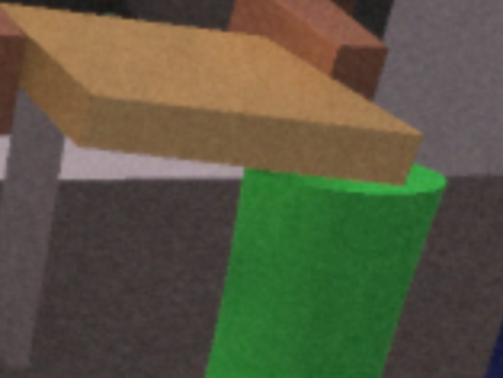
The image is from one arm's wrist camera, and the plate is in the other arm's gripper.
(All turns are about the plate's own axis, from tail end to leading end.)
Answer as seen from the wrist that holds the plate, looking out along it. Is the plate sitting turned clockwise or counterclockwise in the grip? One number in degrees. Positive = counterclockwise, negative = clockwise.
+5
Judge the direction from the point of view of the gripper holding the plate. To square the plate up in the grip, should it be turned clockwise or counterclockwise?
Clockwise
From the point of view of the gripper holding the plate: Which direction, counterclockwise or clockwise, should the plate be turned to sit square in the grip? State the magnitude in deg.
5° clockwise
